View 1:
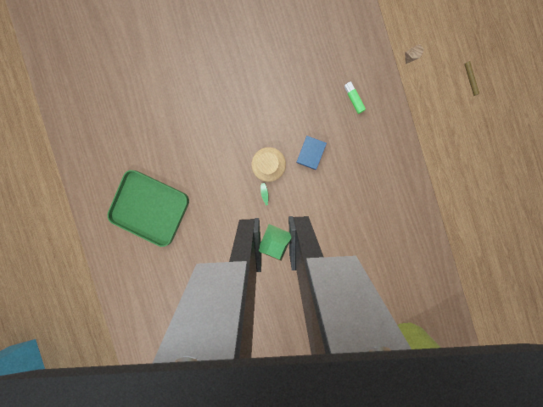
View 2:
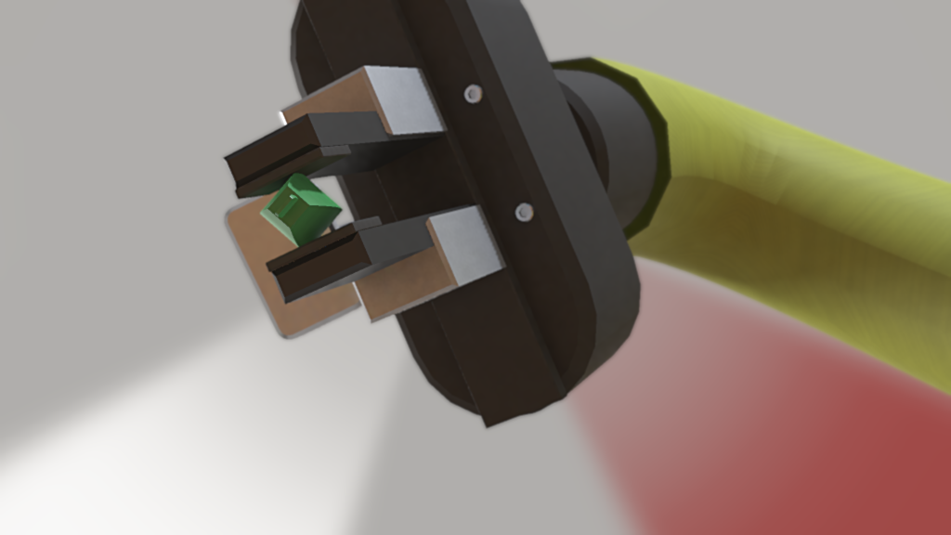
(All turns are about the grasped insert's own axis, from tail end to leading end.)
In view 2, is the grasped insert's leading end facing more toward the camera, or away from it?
Toward

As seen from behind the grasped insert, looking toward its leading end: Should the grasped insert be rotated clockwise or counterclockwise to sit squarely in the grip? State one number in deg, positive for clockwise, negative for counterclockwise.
-26
